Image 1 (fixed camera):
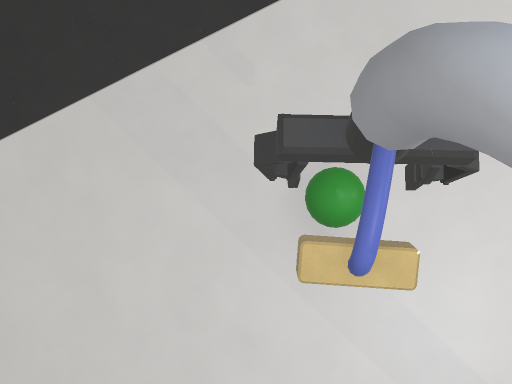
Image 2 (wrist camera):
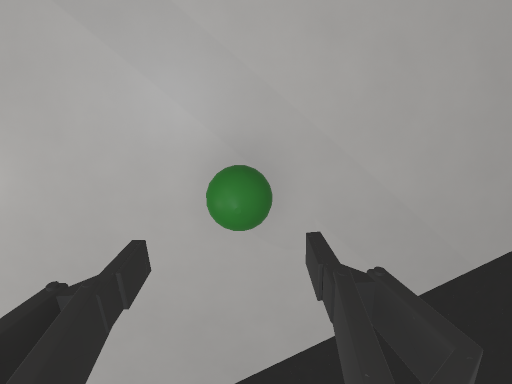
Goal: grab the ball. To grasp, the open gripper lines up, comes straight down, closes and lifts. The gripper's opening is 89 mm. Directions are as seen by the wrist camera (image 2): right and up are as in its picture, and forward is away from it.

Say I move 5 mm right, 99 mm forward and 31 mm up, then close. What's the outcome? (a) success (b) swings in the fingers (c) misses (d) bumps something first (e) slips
a

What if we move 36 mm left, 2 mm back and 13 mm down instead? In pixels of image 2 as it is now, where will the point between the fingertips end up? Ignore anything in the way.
(162, 276)

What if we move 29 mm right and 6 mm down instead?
(279, 263)

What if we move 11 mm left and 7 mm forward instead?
(209, 249)

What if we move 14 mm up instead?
(227, 226)
